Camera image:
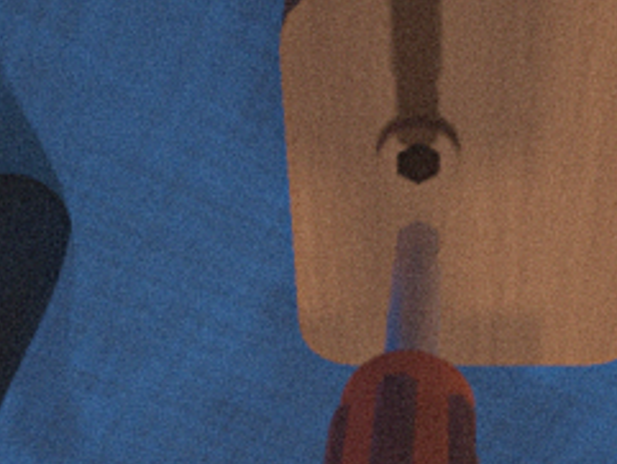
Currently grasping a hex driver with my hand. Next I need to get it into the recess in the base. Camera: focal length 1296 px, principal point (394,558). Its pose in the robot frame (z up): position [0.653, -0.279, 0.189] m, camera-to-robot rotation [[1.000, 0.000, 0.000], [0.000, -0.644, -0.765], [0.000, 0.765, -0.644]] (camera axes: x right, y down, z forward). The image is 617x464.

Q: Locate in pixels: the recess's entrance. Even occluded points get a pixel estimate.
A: (418,163)

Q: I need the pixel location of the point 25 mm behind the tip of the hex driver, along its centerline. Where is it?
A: (413,318)

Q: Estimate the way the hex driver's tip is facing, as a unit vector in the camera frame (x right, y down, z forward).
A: [0.04, -0.60, 0.80]

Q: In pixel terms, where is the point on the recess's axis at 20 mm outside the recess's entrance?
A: (420,244)

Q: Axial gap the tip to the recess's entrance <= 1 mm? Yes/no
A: No

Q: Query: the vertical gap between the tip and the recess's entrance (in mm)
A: 14.1

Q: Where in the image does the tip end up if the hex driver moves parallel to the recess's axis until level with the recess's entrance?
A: (417,184)

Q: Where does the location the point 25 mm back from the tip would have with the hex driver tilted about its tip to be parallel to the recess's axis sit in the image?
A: (420,355)

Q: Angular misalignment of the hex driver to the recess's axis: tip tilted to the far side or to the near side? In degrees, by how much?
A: 13.1° to the far side

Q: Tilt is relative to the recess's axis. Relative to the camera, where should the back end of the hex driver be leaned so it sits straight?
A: Away from the camera

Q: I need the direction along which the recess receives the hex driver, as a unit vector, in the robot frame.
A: [0.00, 0.00, -1.00]

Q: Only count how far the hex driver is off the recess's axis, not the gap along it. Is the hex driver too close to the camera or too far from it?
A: Too far

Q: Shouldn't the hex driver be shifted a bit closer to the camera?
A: Yes

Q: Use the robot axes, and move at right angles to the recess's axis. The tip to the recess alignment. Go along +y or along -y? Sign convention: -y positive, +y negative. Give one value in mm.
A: -3.6

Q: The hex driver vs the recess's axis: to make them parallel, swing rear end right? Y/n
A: Yes

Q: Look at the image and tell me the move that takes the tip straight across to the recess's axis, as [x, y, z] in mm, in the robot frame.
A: [0.1, 3.6, 0.0]
